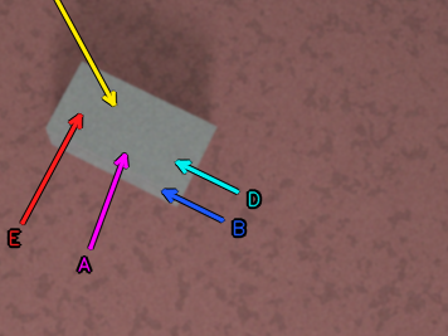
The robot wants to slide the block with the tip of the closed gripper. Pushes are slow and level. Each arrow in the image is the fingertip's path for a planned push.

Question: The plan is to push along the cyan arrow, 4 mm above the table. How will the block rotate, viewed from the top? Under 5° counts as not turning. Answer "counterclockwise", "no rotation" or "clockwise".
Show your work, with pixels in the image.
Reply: The push goes from [237, 191] to [178, 162].
In the image, it goes mostly left.
The center of mass is at [131, 136]. Projected to the push's height, it's at [130, 141].
The push's line passes through the center of mass.
Pushing left, through the center of mass, slides it with almost no turn.
Answer: no rotation
